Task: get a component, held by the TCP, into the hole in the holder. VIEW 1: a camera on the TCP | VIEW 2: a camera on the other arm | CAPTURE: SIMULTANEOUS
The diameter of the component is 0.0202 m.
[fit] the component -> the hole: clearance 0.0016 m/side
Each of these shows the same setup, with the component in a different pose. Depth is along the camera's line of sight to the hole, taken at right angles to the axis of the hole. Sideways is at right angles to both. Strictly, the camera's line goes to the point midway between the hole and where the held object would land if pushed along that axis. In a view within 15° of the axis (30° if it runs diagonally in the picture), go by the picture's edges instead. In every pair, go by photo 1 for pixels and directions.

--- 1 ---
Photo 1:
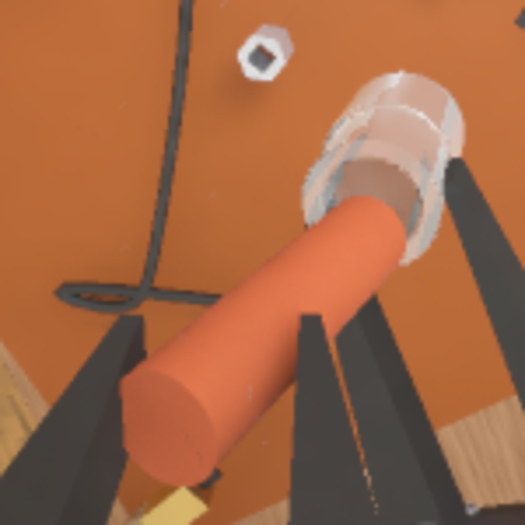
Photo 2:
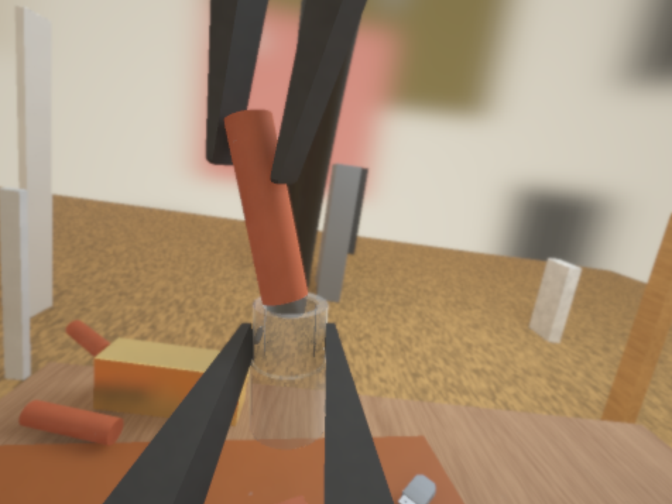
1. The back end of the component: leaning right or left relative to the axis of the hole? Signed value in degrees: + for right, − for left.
-13
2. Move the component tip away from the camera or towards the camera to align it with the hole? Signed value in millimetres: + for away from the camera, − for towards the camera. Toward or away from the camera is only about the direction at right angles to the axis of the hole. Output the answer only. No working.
-5
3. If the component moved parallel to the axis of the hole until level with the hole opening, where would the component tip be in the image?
(369, 228)
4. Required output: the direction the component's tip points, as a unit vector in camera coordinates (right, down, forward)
[0.43, -0.23, 0.87]

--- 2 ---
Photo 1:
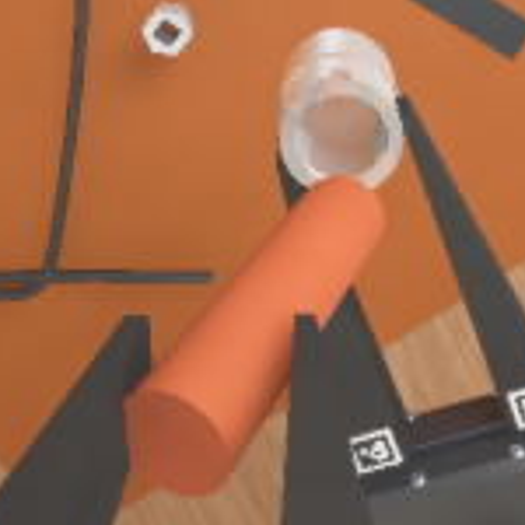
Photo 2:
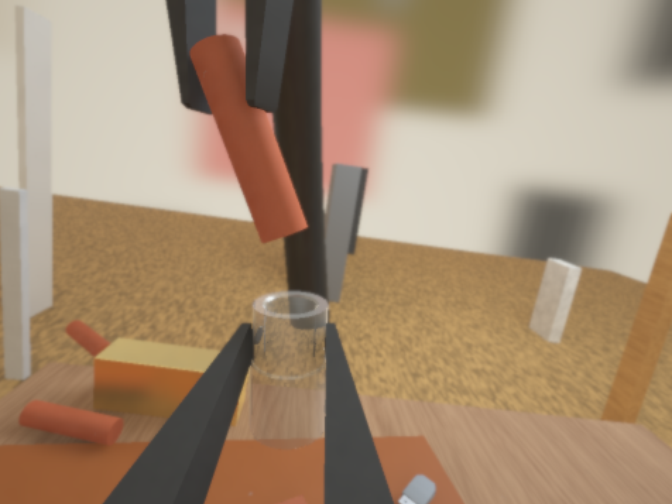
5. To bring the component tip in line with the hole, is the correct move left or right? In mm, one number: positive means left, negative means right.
0
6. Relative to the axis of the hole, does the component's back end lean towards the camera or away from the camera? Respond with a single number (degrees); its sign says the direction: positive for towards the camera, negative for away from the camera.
-4
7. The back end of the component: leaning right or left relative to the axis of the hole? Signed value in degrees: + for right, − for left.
-22
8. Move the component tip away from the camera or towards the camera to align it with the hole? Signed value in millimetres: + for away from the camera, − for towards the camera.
-7
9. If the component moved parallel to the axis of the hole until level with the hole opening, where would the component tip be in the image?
(341, 164)
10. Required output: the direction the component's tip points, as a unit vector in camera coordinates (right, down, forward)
[0.34, -0.33, 0.88]

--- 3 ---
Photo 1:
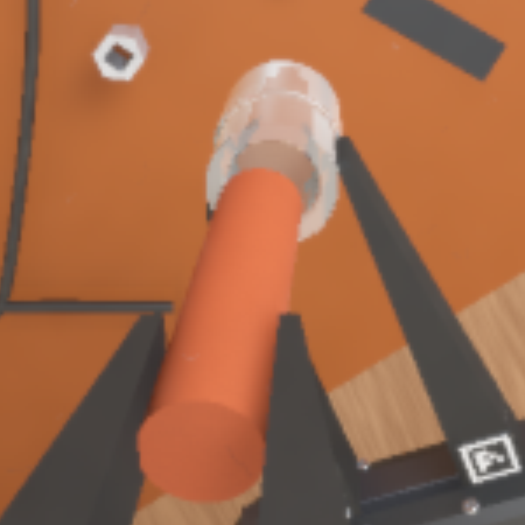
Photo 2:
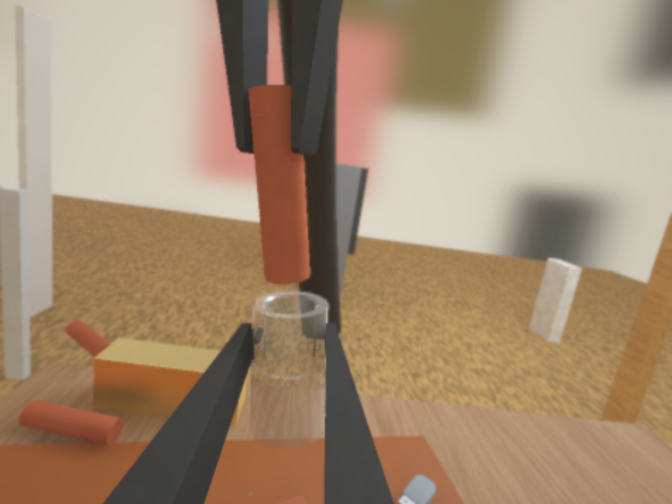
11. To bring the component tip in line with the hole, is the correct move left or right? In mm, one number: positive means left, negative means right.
-2
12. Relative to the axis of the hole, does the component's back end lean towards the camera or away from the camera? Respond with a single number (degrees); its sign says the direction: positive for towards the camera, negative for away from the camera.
-6
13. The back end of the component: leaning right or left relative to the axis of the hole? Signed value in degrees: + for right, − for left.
-2
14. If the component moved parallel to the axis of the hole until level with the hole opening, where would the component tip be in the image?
(263, 186)
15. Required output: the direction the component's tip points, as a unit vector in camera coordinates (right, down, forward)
[0.02, -0.35, 0.94]

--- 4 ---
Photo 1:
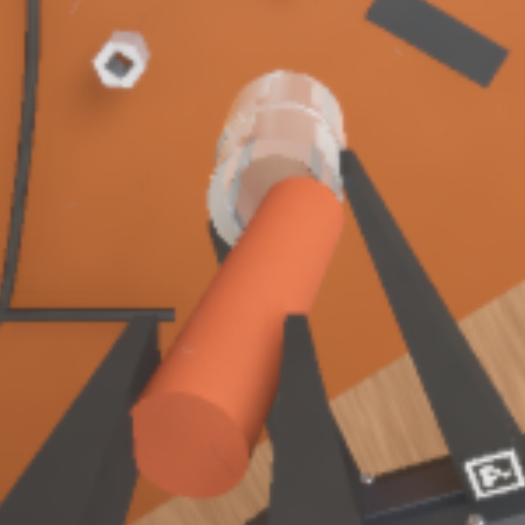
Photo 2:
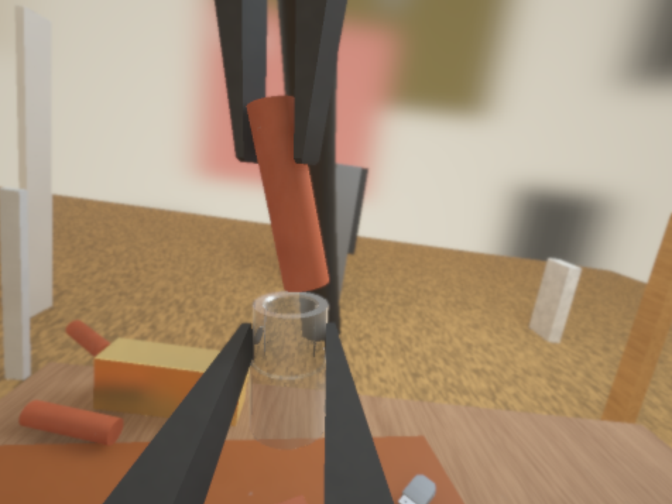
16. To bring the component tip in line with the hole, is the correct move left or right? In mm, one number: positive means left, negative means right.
7
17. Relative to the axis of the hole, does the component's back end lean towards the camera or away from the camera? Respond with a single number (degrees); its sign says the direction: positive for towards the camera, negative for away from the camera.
-4
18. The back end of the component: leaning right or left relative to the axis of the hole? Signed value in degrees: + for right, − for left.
-12
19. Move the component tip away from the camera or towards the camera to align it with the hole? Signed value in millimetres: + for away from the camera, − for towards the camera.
1
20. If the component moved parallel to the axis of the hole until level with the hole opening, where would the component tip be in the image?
(303, 198)
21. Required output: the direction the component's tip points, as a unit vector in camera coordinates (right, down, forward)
[0.18, -0.31, 0.93]

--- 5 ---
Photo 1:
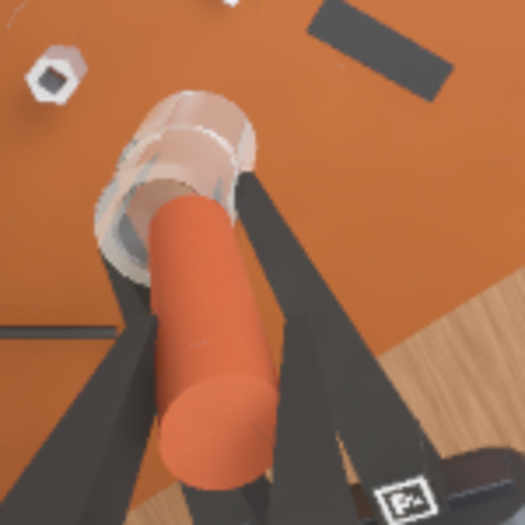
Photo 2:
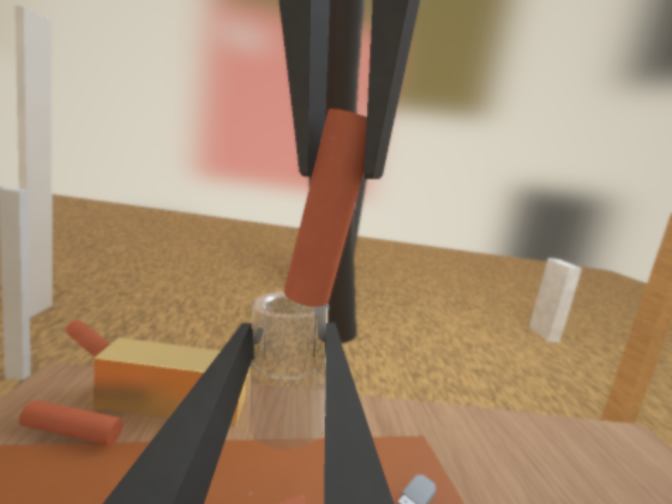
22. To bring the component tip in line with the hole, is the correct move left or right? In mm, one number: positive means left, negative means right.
7
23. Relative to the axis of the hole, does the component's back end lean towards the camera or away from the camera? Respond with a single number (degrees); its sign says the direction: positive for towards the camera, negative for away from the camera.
6
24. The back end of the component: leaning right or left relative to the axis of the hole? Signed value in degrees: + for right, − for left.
11
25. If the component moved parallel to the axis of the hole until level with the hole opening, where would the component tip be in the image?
(193, 226)
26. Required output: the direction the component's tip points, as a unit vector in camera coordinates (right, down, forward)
[-0.24, -0.22, 0.95]

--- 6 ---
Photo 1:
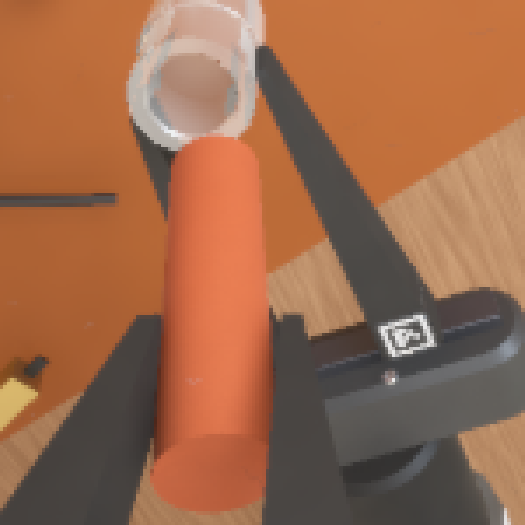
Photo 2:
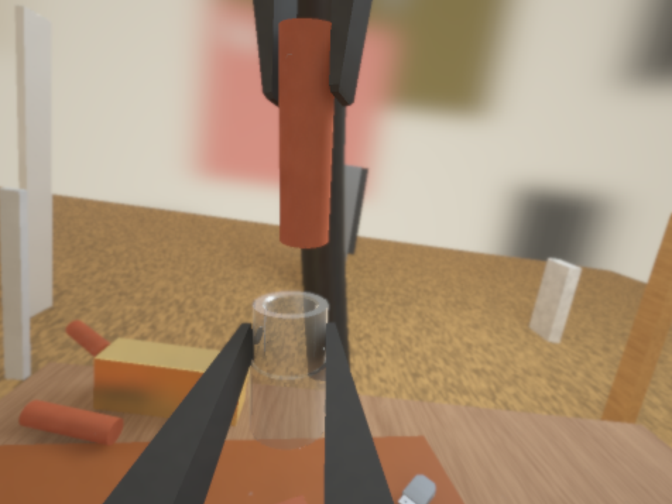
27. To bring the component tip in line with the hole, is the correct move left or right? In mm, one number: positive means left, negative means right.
9
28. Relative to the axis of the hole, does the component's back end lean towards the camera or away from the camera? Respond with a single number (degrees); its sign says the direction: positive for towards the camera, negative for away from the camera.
-8
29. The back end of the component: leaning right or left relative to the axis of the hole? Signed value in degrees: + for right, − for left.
5
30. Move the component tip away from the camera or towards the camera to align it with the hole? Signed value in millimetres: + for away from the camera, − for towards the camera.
-3
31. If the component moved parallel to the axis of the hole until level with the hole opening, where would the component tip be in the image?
(222, 113)
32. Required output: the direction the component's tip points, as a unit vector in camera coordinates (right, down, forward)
[-0.13, -0.52, 0.84]
